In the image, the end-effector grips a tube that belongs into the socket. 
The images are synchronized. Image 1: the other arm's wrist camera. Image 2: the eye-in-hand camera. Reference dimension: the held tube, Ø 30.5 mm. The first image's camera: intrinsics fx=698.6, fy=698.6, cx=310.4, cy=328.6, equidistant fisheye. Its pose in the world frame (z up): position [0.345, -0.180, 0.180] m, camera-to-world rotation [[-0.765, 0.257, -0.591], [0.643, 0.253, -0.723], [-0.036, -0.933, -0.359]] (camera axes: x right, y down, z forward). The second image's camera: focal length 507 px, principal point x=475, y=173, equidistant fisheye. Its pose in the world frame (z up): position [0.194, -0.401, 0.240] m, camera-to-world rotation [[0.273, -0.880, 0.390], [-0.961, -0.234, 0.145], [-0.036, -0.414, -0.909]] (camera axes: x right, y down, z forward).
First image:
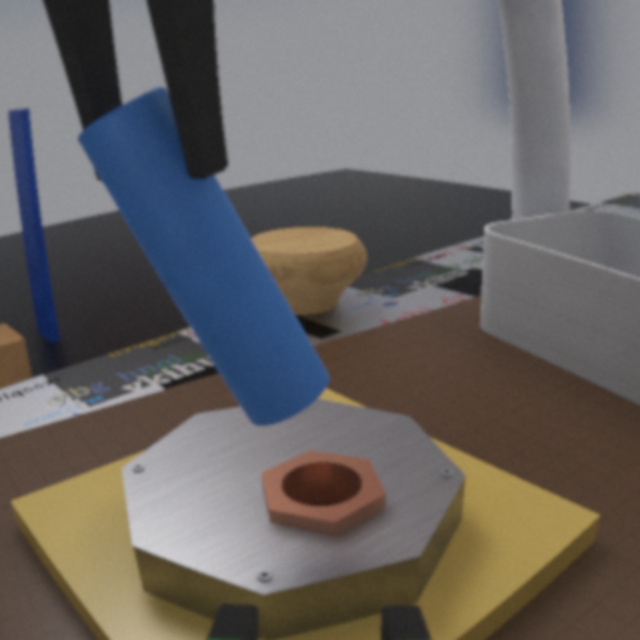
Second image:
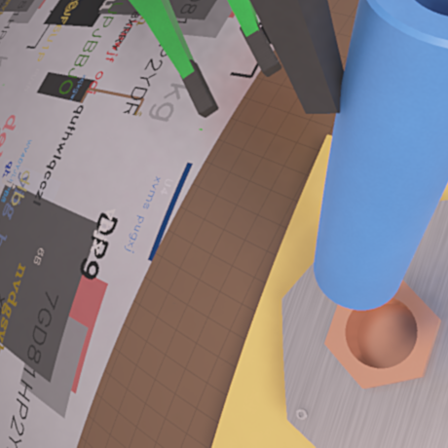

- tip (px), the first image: x=288, y=397
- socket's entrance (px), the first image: x=321, y=483
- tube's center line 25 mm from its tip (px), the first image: x=251, y=335
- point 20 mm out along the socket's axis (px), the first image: x=320, y=437
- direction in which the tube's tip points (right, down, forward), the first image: [0.47, 0.82, 0.33]
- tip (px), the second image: x=358, y=268
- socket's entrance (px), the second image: x=380, y=331
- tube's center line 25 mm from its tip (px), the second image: x=369, y=230
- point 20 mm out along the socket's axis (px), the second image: x=369, y=325
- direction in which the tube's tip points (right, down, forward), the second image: [-0.32, 0.61, 0.73]
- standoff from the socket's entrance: 43.6 mm
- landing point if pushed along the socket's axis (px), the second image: x=384, y=293
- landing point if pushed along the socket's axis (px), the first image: x=294, y=503
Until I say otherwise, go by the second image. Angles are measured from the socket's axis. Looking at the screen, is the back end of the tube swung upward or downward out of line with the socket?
upward
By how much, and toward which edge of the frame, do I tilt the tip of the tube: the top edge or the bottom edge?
14.6° toward the top edge
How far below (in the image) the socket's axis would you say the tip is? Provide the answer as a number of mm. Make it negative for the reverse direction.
-16.4
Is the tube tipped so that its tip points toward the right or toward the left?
Its tip points toward the left.
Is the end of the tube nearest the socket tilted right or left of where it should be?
left
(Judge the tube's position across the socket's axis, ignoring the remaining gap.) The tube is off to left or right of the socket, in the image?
Right
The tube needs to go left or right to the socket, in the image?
Left
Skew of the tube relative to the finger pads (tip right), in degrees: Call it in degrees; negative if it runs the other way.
-17.6
